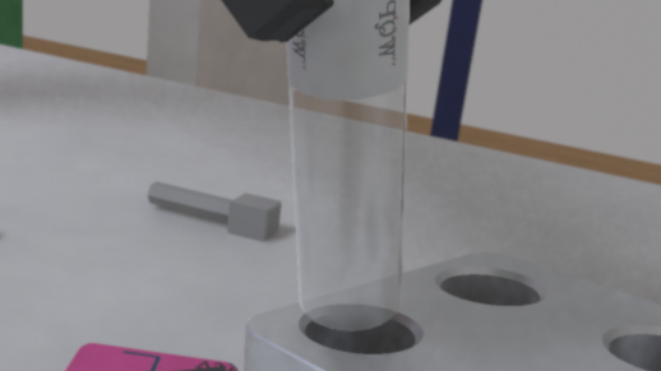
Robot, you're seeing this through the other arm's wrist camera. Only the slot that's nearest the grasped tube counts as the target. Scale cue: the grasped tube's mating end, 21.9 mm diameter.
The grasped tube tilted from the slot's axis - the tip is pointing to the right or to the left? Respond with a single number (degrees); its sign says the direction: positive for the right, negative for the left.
4
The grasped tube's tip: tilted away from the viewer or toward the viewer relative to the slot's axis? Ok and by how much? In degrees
15° away
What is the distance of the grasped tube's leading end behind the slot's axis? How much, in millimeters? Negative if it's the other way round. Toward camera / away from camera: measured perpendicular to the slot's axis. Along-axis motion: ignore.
2.8
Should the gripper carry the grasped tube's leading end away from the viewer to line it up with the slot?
no
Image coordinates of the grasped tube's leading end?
(350, 302)
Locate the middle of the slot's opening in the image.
(360, 327)
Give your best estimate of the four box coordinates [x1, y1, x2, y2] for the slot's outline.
[305, 306, 415, 351]
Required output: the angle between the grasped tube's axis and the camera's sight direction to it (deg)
53
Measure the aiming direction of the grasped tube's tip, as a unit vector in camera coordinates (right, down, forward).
[0.08, 0.85, 0.53]
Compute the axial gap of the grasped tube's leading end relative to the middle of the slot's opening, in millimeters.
4.4
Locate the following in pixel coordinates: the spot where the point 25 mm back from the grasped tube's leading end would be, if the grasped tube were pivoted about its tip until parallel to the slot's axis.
(358, 191)
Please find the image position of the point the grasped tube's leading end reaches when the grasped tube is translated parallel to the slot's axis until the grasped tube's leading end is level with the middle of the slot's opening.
(348, 321)
